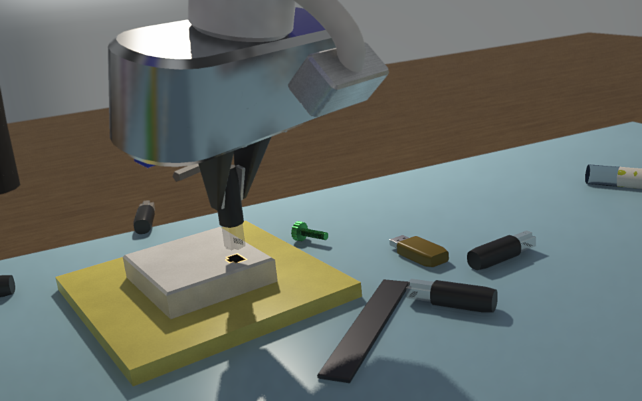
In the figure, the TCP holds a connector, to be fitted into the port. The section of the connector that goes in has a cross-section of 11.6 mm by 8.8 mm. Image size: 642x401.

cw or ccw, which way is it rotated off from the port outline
ccw
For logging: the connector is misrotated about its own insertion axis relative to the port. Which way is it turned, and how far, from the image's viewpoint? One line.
counterclockwise 20 degrees
